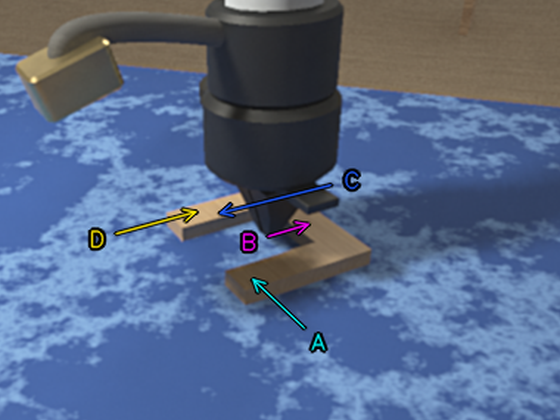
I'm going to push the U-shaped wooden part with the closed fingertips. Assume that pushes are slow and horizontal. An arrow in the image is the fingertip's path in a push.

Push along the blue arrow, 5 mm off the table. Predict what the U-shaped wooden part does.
It slides, and turns counterclockwise by about 35° (seen from above).

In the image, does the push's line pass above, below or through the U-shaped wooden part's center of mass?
Above it

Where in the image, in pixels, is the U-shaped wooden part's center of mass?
(273, 233)

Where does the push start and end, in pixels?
From (330, 185) to (220, 213)
